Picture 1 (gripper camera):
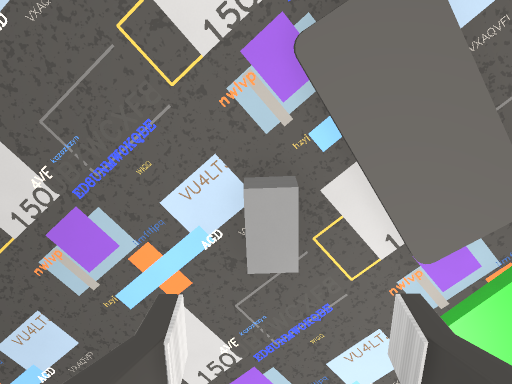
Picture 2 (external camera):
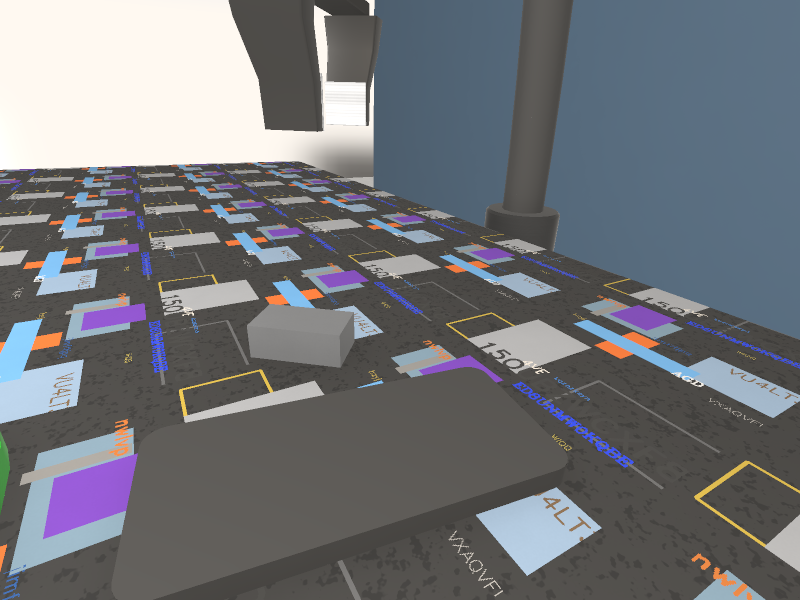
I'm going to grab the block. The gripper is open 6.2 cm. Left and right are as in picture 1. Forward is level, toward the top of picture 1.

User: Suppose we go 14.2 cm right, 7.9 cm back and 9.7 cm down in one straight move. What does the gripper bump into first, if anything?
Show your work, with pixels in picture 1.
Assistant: Path of the gripper's tip: (288, 324) to (508, 328)
Height above the table: 12.2 cm to 2.5 cm
Nothing is in the way.
Answer: Nothing
